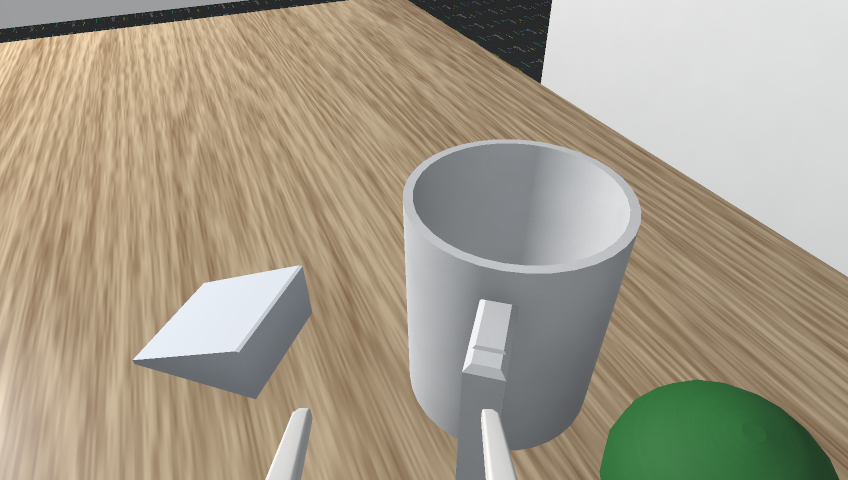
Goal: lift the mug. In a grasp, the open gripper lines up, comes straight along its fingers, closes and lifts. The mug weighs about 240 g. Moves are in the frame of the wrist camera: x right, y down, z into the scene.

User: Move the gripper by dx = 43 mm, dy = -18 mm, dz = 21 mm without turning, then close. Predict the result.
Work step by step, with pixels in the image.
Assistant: Open fingertips: [467, 331] and [615, 332]
Their height above the table: 79 mm
Way in: a finger hits the mug at [471, 381].
Answer: A finger hits the mug on the way in.

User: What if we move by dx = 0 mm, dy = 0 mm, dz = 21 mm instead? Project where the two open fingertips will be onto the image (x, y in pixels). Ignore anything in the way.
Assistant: [326, 390] and [473, 390]

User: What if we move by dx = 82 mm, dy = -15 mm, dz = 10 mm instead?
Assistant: [606, 348] and [766, 348]

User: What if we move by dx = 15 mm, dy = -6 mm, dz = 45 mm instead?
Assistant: [381, 352] and [509, 353]

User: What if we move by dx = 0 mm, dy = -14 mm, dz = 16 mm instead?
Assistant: [323, 346] and [475, 347]

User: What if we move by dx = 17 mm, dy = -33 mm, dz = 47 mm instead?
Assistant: [387, 275] and [514, 275]

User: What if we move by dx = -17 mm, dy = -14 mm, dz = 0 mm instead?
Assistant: [248, 360] and [418, 361]

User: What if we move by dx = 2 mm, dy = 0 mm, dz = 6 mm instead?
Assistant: [323, 406] and [486, 406]
